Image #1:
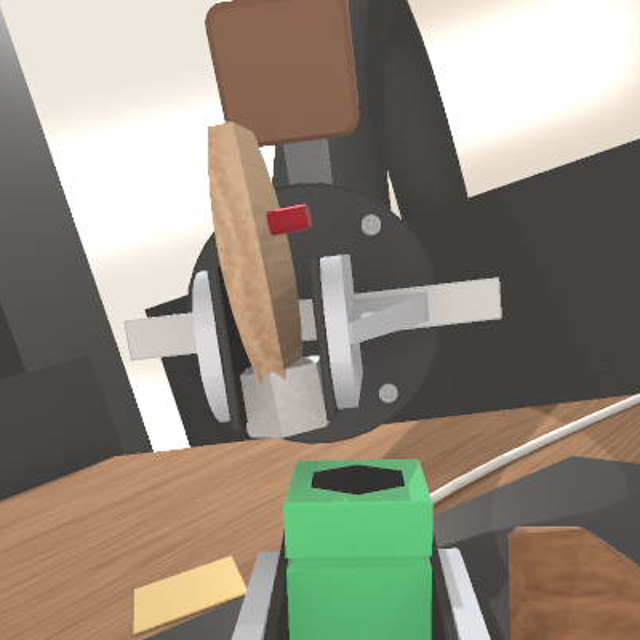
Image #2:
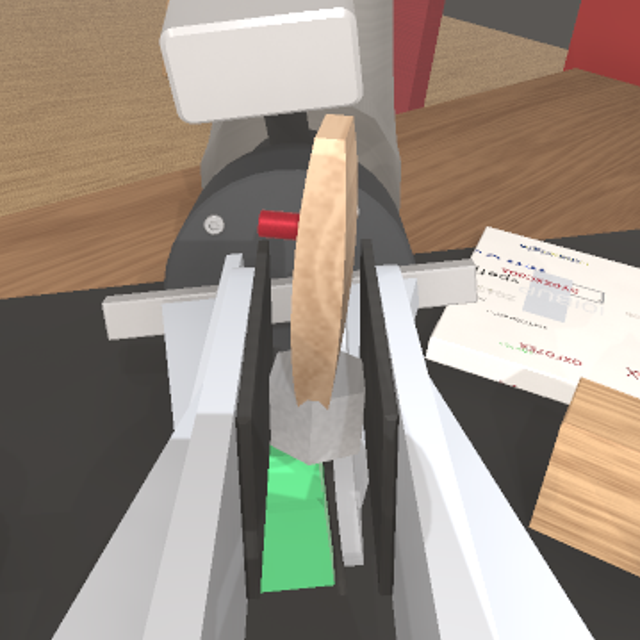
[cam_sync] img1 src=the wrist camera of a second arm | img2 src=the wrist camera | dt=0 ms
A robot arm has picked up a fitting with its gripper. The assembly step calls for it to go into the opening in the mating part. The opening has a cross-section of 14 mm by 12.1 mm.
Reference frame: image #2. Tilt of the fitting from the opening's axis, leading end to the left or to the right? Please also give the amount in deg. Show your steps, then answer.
Leading end at [315, 433]
30 mm back along its center line: [329, 214]
If it were straight, that would be at [287, 214]
The difference has a component of 41.4 px to the right
At about 8.71 px/mm, that's 41.4 / 8.71 = 4.8 mm
Its rear end leans asin(4.8 / 30) = 9° that way, so its leading end points to the left
Final answer: left, 9 degrees
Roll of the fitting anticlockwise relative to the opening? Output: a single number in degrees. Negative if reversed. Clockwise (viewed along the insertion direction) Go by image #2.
-8
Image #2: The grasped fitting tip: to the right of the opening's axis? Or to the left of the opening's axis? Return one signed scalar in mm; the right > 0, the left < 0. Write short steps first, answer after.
Leading end at [315, 433], opening at [253, 416]
Gap along the axis ≈ 4.6 mm
Pushed straight in, it lands at [319, 463]
Its miss has a component of 58.2 px to the right
Scale that way ≈ 7.4 px/mm
Offset = 58.2 / 7.4 = 7.9 mm
Final answer: 7.9
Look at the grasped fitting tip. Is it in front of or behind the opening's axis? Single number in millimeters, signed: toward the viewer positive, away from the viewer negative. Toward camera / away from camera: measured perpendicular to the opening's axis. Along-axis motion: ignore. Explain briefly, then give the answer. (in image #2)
Image #2: leading end at [315, 433], opening at [253, 416]
Image #1: leading end at [293, 426], opening at [357, 478]
Let g be the gap along the axis, d the offset away from image #2's camera, and s the offset to the right in image #2
s ≈ 7.9 mm
In image #2 it looks -3.5 mm out along the axis: 0.83 g + 0.56 d - 0.02 s = -3.5
In image #1 it looks 7.8 mm out along the axis: 0.96 g - 0.29 d - 0.03 s = 7.8
Solving: g = 4.5 mm, d = -12.7 mm
Final answer: 12.7
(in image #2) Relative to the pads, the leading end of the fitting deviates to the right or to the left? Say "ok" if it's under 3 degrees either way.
left
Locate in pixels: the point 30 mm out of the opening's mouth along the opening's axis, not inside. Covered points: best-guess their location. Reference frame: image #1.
[353, 242]
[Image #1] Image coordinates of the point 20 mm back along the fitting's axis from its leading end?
[264, 287]
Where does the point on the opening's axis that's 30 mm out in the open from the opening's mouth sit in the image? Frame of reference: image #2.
[222, 222]
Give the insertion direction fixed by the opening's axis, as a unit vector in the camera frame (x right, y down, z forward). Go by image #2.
[0.10, 0.93, 0.35]
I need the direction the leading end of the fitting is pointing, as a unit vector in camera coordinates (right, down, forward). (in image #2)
[-0.06, 0.93, 0.36]
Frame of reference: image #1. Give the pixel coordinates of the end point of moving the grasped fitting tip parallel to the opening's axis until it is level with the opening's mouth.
[294, 456]
